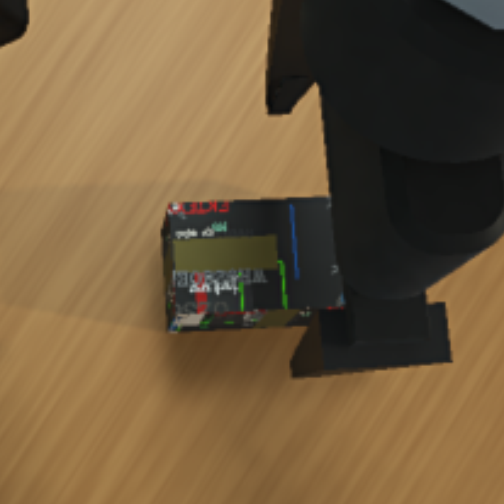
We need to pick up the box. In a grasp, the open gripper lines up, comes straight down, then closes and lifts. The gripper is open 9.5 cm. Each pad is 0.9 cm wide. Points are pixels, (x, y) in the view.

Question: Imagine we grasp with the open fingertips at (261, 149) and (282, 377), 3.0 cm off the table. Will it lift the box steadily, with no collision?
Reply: Yes.
